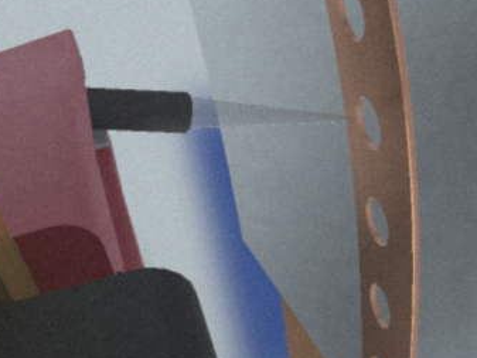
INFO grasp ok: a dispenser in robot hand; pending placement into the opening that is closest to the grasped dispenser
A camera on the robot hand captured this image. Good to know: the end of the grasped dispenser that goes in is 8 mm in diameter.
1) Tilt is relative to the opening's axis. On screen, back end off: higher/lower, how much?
Higher, 16°
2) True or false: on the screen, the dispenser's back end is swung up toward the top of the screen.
True
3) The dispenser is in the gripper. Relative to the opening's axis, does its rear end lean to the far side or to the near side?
Near side
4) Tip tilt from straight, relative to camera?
4° away from the camera.
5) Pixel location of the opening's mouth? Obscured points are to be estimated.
(367, 123)
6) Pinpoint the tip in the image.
(349, 118)
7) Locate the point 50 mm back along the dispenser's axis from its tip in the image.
(175, 112)
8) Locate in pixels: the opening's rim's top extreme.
(360, 97)
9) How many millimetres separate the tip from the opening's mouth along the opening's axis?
5.9 mm
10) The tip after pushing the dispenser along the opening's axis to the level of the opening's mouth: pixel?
(367, 112)
